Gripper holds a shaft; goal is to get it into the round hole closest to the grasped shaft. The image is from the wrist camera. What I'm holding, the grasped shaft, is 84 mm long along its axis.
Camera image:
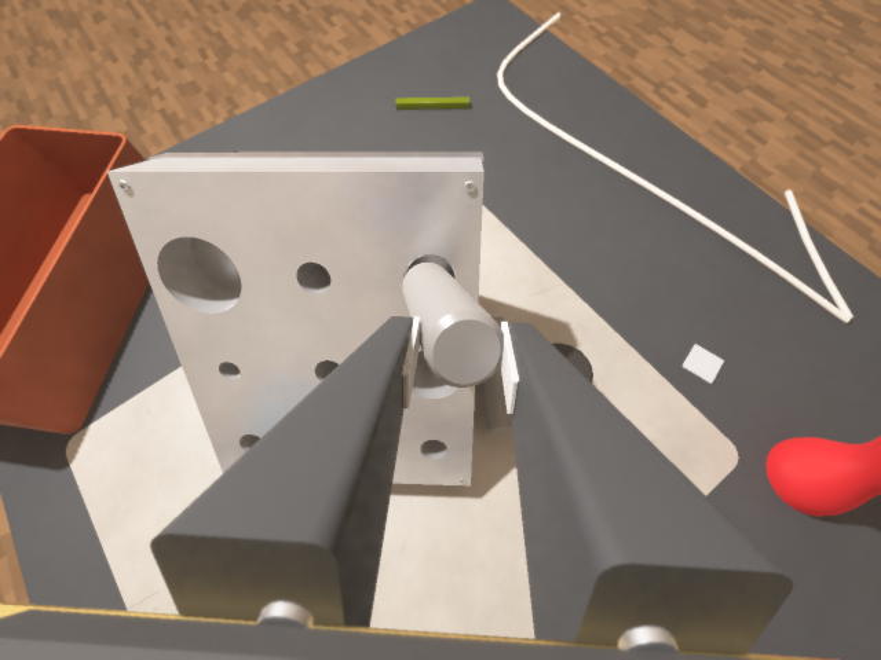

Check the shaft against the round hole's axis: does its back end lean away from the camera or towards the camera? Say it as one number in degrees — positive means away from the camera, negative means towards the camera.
-15

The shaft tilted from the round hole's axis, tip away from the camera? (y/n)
Yes

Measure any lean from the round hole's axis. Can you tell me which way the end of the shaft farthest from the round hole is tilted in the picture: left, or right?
Right

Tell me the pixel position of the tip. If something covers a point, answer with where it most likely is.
[426, 286]

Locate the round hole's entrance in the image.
[430, 279]

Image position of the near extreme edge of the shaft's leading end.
[429, 266]

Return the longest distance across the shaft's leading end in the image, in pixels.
41 px

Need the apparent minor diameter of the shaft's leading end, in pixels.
39 px

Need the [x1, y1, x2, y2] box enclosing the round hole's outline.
[405, 256, 454, 301]

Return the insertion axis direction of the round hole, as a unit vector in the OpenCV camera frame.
[0.05, -0.51, 0.86]

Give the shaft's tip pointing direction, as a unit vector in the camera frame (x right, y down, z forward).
[-0.16, -0.30, 0.94]

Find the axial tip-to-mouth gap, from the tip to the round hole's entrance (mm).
7.6 mm

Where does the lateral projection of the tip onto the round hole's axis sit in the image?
[429, 286]

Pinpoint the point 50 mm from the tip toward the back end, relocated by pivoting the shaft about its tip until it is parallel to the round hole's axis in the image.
[416, 347]

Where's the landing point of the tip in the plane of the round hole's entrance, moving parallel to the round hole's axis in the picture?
[428, 279]

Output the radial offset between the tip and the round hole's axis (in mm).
1.0 mm

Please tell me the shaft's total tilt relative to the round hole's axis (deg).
17°
